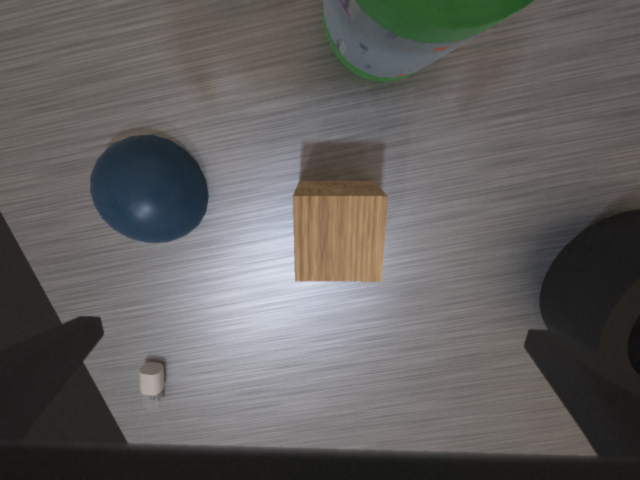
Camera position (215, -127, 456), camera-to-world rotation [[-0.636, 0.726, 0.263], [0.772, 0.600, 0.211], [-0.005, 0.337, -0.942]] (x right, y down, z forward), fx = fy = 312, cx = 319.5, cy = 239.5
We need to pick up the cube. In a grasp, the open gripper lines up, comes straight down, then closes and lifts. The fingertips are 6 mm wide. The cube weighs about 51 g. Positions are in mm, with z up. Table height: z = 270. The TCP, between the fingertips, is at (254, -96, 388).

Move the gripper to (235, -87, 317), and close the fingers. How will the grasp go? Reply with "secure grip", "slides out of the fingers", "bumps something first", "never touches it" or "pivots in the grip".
never touches it

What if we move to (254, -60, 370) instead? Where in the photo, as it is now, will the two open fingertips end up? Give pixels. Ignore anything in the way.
(236, 351) and (561, 361)

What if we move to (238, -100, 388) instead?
(118, 275) and (568, 289)
